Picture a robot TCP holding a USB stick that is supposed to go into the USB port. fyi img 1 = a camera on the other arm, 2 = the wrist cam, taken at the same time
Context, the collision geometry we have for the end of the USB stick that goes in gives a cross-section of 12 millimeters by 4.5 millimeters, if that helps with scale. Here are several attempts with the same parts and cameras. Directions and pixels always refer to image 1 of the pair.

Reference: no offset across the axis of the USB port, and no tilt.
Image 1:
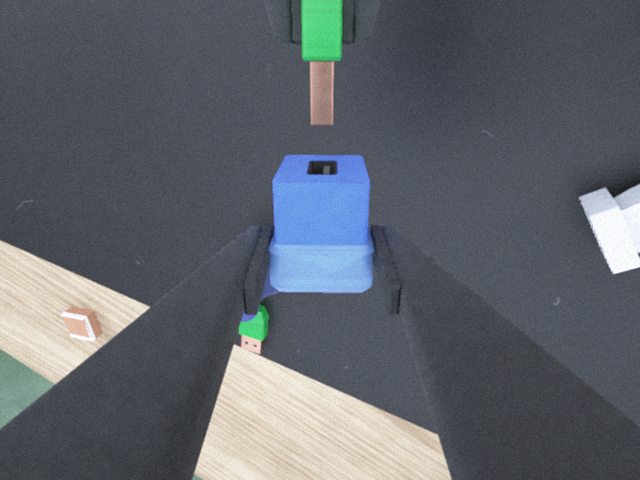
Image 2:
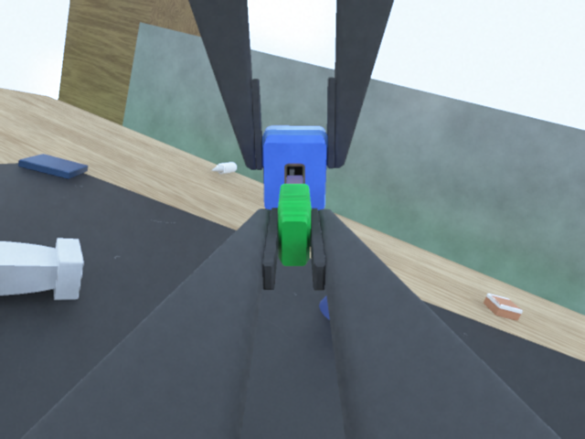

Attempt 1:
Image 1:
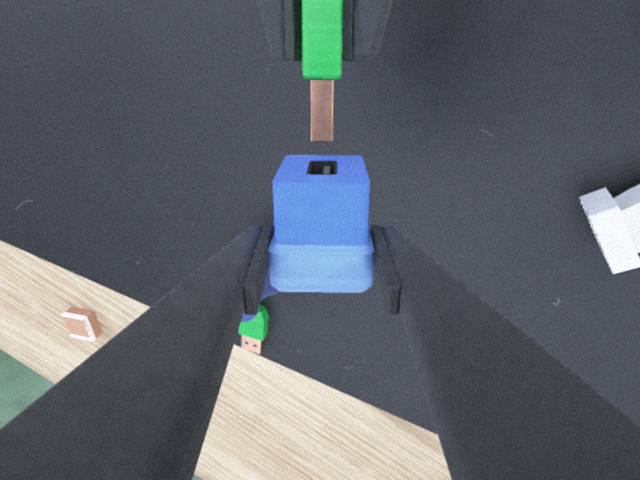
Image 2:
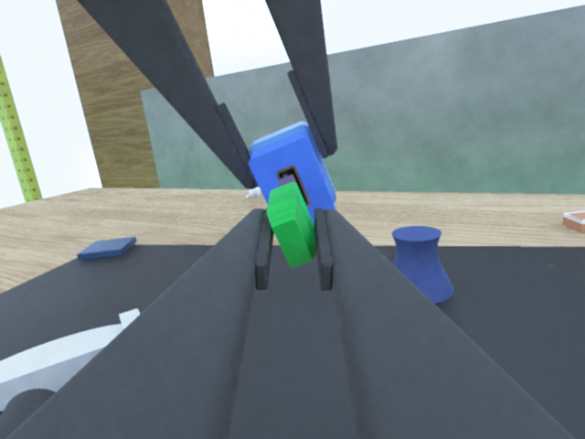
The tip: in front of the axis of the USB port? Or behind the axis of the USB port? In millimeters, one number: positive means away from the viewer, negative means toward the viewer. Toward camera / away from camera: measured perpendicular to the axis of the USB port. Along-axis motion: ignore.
0
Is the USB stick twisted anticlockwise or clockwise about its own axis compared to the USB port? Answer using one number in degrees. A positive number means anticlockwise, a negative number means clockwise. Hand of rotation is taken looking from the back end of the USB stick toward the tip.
0

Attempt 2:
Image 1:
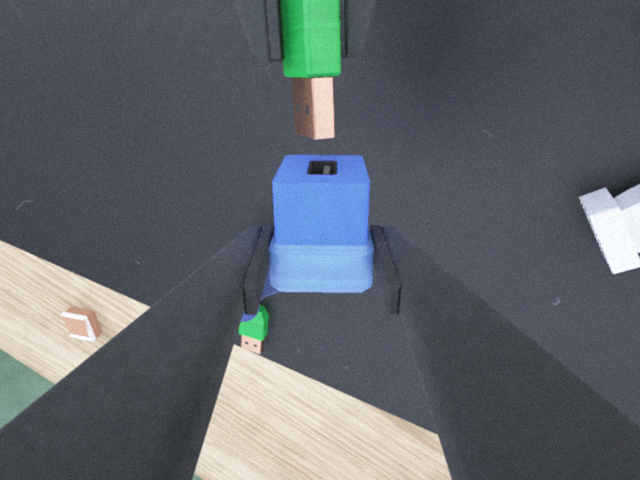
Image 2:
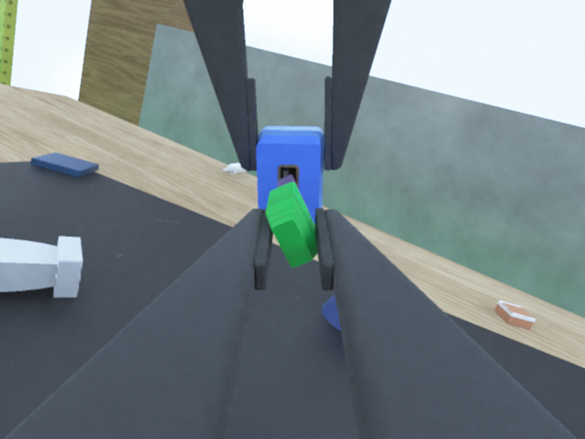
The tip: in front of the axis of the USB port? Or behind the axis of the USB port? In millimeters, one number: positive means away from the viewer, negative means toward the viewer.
0
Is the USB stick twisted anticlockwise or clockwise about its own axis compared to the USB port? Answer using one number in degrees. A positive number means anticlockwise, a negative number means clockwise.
25

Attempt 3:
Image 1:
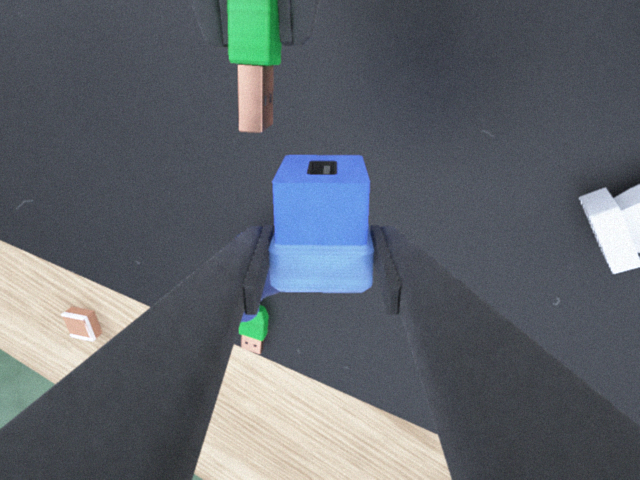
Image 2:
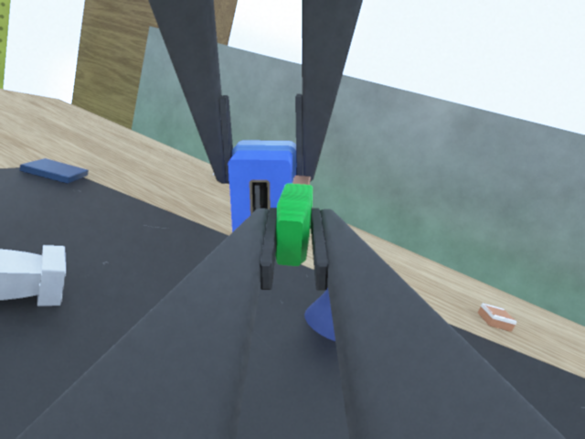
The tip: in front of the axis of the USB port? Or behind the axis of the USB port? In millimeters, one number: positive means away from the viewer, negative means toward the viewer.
-4
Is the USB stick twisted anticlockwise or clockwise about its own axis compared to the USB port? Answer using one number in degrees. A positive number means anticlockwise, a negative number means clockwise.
-2

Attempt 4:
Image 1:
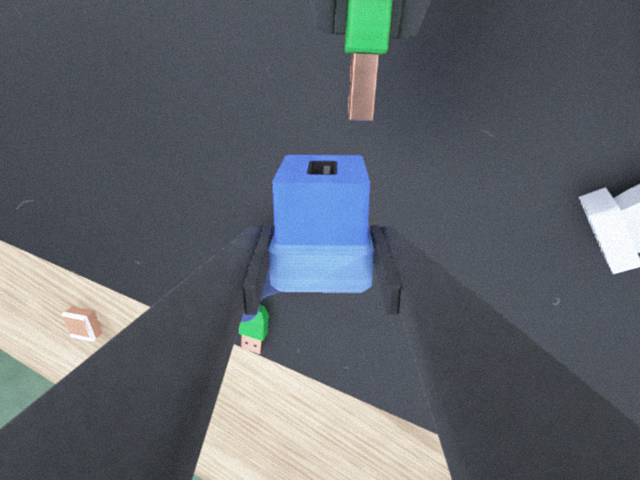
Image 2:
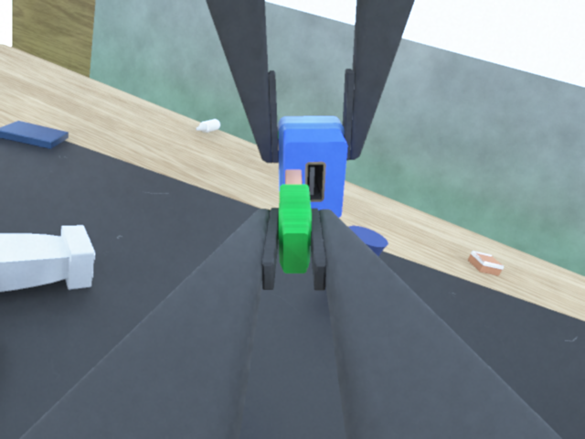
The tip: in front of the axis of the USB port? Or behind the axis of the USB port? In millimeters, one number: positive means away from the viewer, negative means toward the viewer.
-3
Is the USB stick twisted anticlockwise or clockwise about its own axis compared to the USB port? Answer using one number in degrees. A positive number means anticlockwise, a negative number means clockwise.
0
